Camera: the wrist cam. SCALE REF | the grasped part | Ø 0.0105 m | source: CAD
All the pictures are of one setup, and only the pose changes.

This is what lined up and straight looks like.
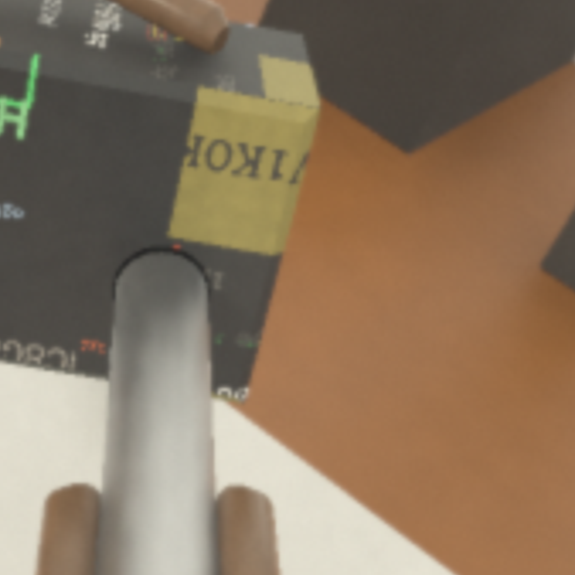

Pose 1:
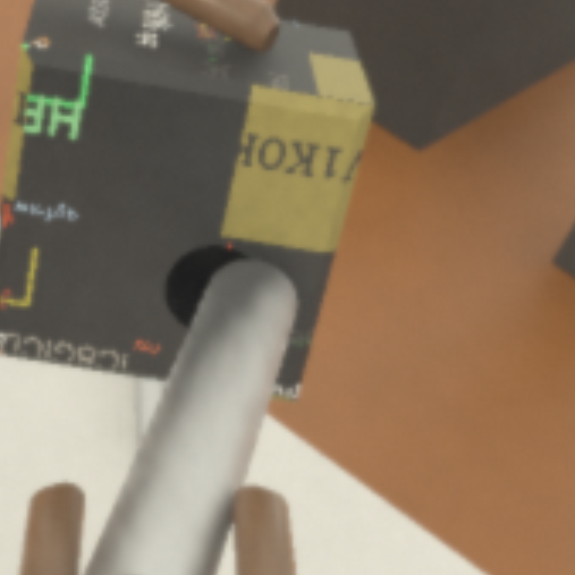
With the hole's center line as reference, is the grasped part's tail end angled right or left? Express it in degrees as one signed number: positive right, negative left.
-11.3
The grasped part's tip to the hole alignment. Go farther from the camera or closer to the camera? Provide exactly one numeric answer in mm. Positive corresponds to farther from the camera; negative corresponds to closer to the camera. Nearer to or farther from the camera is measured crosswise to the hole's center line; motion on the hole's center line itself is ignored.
-1.0
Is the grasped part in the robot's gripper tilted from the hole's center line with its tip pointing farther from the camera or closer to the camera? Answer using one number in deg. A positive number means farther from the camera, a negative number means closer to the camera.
+1.8
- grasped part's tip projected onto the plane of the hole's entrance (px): (250, 295)

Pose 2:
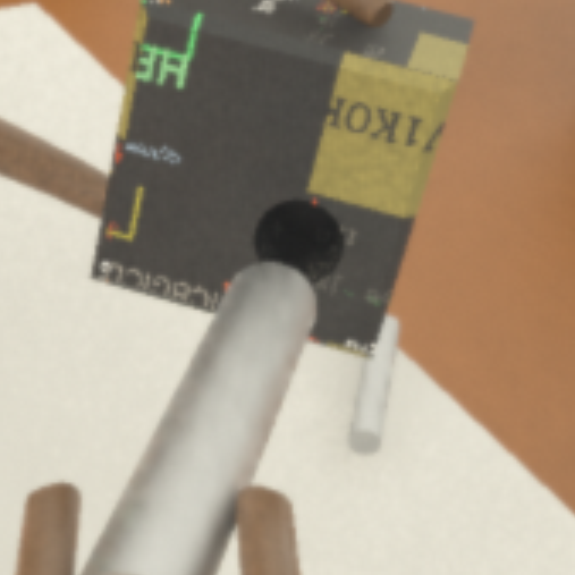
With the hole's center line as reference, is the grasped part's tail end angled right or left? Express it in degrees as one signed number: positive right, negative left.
0.0
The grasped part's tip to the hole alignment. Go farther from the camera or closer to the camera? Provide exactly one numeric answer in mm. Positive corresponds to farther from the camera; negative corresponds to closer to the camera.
0.0
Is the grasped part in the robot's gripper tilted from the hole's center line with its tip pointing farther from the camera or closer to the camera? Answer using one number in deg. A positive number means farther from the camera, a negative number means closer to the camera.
-0.2
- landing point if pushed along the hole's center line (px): (298, 242)

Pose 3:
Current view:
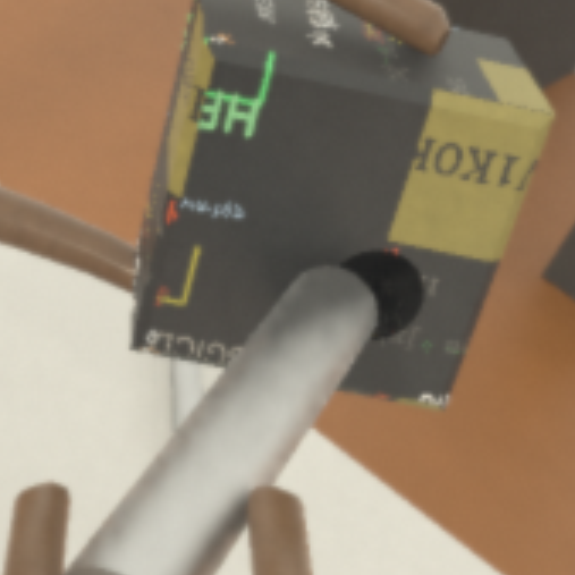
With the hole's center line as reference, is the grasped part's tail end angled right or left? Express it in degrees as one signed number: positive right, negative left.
-20.9
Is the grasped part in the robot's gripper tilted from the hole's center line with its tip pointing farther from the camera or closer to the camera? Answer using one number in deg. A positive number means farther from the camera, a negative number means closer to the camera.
+6.5
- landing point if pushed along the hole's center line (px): (329, 301)

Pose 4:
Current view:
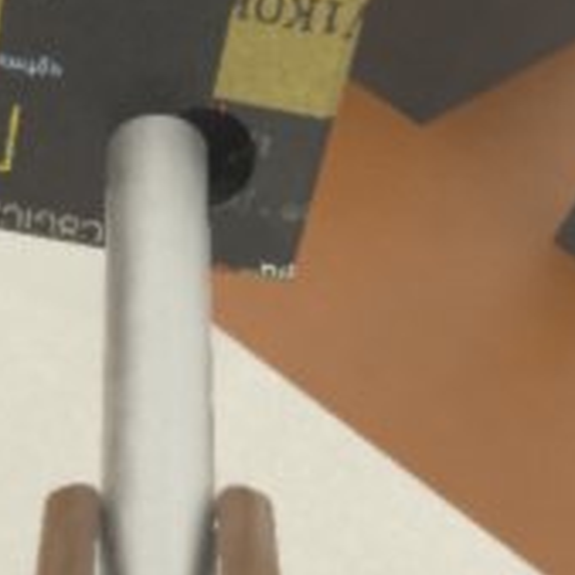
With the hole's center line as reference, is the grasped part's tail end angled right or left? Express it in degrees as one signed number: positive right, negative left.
+1.1
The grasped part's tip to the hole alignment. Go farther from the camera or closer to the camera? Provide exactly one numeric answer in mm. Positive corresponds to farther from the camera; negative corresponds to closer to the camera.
+2.0
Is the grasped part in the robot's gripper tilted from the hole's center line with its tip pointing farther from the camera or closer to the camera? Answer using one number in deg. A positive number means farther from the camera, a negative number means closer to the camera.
-24.2
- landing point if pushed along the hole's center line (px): (157, 139)

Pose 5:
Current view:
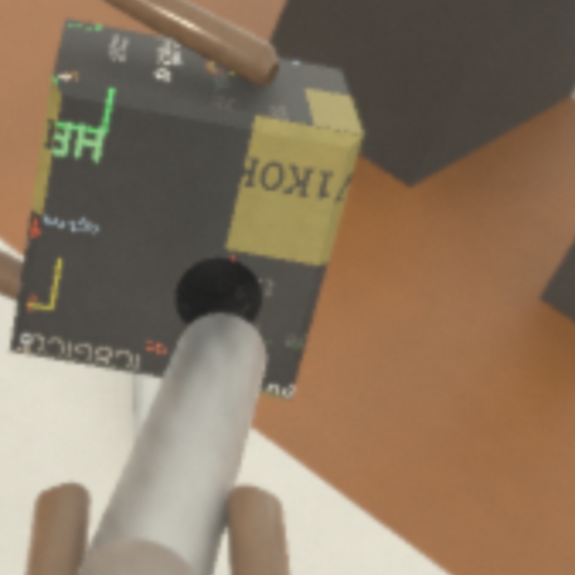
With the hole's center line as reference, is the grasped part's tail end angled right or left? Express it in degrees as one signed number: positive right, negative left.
-7.1
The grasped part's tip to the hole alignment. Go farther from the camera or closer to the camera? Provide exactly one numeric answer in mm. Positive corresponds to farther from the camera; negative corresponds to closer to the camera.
+1.8
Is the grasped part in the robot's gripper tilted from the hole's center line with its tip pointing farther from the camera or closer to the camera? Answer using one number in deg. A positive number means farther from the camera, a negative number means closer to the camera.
+9.3
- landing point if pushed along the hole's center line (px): (216, 285)

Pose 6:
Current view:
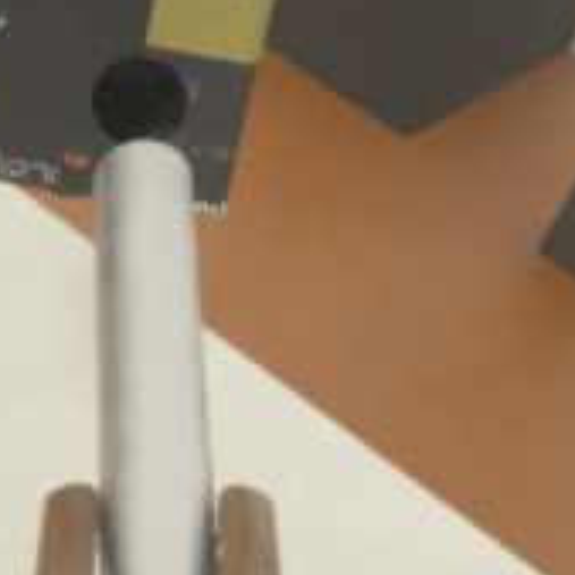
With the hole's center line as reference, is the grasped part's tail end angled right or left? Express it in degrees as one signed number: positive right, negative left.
+3.4
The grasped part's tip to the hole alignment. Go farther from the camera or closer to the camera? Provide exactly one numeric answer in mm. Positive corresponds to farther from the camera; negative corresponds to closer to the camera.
-2.0
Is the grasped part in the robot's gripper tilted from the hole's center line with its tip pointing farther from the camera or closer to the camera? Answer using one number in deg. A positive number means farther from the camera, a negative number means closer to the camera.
-19.8
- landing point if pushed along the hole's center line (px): (145, 119)

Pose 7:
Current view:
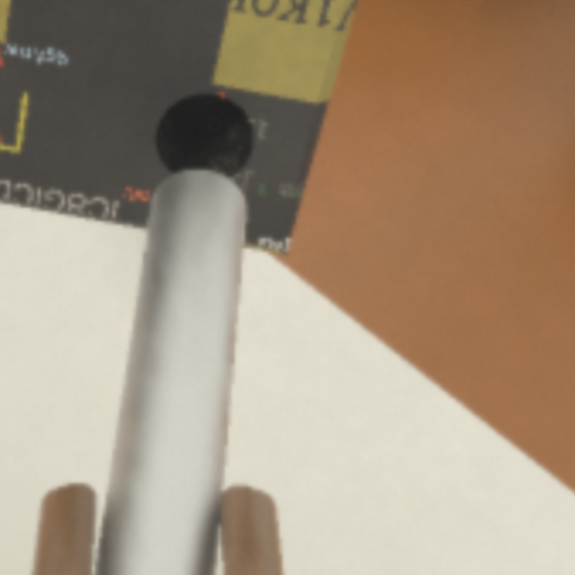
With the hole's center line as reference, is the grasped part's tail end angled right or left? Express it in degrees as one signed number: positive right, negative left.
-2.8
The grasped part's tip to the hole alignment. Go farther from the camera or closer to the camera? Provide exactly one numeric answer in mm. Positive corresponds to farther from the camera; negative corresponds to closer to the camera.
-3.0
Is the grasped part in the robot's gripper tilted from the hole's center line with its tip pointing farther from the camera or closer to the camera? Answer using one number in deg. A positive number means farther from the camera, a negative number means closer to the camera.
-9.1
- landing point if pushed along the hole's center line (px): (200, 163)
